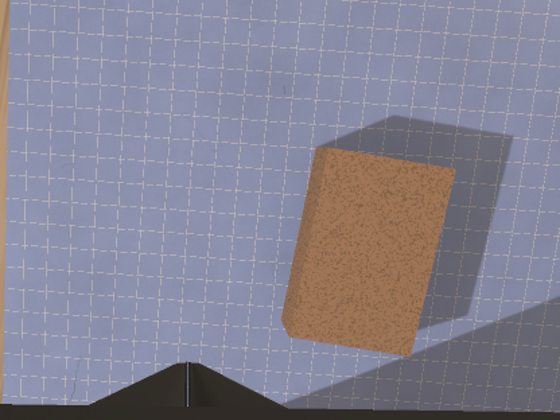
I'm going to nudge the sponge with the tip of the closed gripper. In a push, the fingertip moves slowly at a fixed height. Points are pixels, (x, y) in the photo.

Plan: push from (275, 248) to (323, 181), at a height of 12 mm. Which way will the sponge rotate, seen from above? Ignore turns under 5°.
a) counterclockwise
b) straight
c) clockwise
c
